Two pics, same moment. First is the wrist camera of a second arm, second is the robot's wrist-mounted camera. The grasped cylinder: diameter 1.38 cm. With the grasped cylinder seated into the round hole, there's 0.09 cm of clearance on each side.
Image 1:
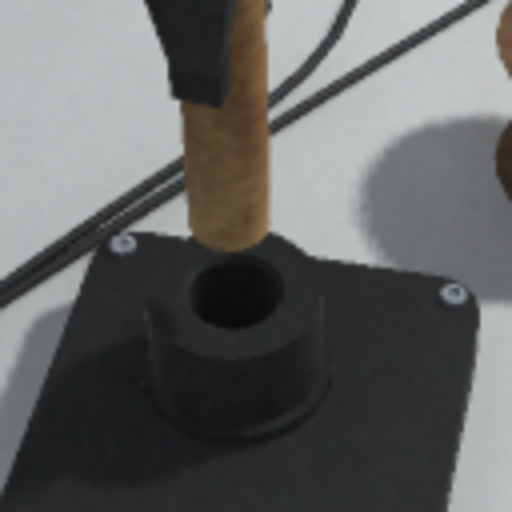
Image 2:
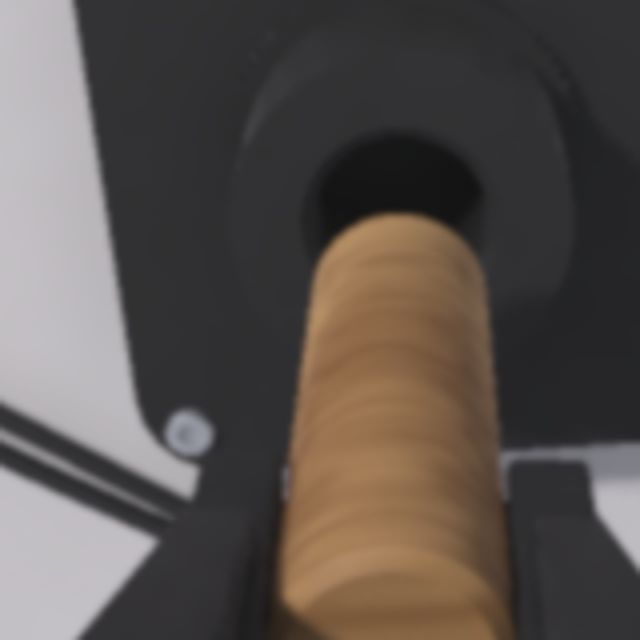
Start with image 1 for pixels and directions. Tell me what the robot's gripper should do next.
It's lined up and straight, so push it straight in.

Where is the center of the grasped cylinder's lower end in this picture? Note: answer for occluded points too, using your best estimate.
(229, 224)

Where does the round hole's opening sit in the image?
(233, 290)

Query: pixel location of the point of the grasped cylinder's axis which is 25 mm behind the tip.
(225, 116)

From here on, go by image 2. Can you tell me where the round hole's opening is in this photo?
(401, 225)

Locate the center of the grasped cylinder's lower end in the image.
(399, 293)

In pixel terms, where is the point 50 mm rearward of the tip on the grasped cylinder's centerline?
(392, 605)

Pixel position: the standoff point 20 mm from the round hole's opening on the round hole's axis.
(399, 309)

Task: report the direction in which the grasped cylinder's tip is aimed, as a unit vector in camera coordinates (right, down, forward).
[-0.01, -0.44, 0.90]

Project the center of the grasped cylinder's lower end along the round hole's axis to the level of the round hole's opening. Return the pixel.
(401, 225)

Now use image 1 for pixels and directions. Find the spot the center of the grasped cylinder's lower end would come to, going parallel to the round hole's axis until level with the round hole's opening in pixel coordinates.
(233, 290)

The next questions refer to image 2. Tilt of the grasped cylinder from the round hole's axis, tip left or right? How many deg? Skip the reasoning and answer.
0 deg
